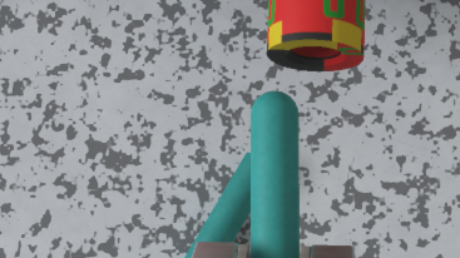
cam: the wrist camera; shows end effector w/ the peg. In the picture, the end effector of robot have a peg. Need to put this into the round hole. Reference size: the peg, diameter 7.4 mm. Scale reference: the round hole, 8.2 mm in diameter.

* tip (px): (274, 92)
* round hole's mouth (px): (315, 56)
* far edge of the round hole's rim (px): (314, 64)
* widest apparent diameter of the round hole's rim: 51 px
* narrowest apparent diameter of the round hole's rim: 17 px
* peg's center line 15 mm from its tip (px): (274, 188)
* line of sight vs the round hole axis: 71°
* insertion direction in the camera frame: [0.03, -0.99, 0.12]
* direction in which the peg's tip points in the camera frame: [-0.01, -0.99, 0.12]
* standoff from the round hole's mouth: 7.8 mm
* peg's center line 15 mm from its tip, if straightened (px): (271, 188)
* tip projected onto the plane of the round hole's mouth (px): (276, 43)
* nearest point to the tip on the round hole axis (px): (313, 103)
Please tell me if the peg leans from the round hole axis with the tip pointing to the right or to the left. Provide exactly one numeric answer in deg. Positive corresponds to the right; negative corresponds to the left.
-2
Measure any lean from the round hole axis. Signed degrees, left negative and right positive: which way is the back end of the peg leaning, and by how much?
+2°
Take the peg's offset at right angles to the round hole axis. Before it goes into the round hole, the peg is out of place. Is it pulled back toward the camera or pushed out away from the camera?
Pulled back
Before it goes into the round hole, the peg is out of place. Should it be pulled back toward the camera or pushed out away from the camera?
Pushed out
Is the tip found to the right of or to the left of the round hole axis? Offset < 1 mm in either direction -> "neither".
left
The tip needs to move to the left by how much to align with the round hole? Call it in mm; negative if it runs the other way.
-6.1
